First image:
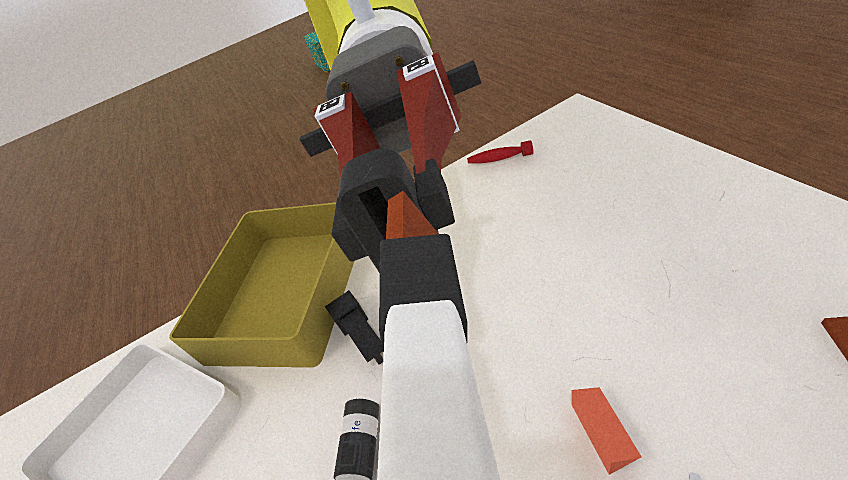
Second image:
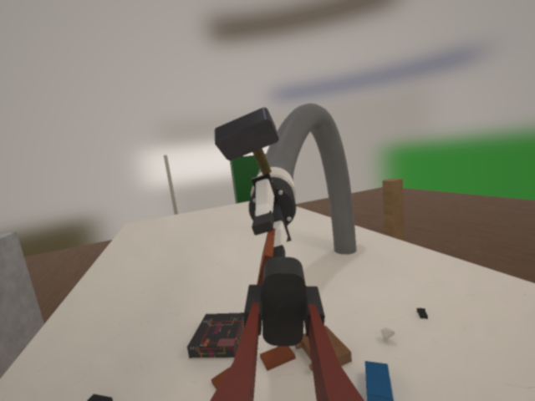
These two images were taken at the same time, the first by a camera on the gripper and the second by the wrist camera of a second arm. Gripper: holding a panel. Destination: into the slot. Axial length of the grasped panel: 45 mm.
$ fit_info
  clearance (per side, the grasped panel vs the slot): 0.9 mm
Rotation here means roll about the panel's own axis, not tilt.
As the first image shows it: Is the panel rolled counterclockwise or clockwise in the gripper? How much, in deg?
counterclockwise, 30.7 degrees
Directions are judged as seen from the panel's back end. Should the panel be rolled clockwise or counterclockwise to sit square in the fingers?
clockwise
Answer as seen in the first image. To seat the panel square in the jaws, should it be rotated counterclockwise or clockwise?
clockwise
